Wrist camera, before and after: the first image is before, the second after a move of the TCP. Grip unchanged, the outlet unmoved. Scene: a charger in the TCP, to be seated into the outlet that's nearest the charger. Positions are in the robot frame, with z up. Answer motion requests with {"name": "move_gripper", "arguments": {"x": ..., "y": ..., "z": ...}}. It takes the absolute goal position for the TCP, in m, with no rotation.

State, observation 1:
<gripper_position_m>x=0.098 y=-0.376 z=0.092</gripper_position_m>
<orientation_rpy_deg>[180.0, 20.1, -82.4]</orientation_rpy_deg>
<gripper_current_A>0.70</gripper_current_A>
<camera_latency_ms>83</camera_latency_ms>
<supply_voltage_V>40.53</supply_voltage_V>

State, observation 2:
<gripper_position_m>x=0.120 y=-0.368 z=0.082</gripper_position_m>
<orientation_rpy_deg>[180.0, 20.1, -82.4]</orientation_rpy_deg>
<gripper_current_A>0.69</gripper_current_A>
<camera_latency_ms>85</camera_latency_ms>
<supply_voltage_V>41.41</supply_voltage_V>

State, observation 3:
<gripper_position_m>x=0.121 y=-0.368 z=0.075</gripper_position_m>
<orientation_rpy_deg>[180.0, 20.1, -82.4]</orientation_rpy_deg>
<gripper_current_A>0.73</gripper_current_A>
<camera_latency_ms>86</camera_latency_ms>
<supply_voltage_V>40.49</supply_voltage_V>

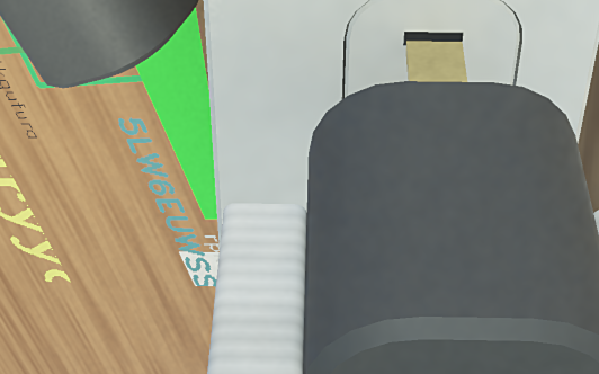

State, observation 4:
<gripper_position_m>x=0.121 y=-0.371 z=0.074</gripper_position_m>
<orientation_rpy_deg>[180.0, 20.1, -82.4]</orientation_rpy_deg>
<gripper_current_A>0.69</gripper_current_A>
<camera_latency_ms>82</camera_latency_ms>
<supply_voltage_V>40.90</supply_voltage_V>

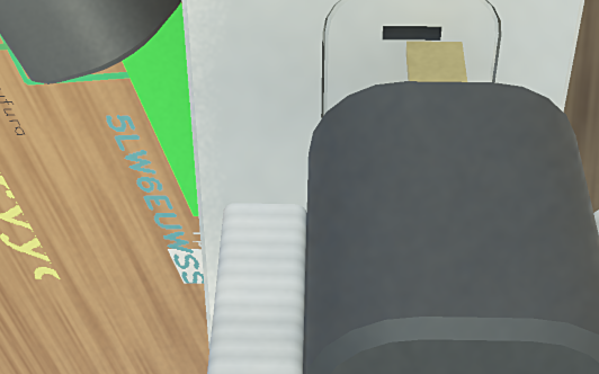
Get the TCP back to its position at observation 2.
{"name": "move_gripper", "arguments": {"x": 0.120, "y": -0.368, "z": 0.082}}
